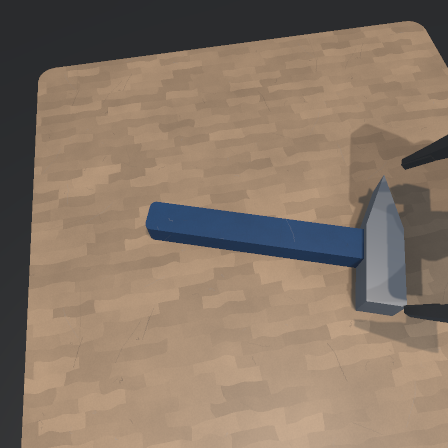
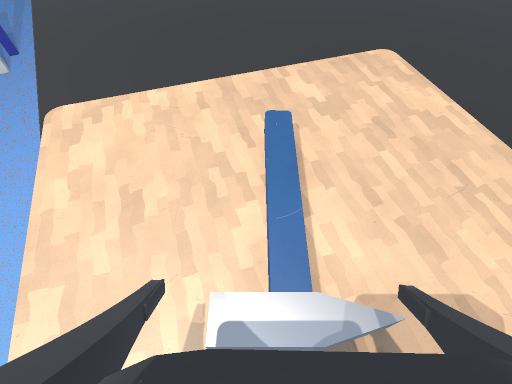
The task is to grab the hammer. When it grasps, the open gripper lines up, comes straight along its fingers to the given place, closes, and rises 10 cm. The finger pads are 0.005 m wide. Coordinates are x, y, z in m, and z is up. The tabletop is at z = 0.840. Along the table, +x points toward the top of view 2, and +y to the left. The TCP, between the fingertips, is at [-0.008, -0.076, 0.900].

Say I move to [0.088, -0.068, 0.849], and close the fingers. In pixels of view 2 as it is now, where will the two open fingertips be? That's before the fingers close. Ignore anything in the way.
[197, 172] and [316, 174]

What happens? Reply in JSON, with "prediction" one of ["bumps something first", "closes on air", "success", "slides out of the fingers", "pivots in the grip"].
{"prediction": "pivots in the grip"}

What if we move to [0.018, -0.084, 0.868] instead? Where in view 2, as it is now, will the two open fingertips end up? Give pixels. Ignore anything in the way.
[205, 254] and [370, 258]
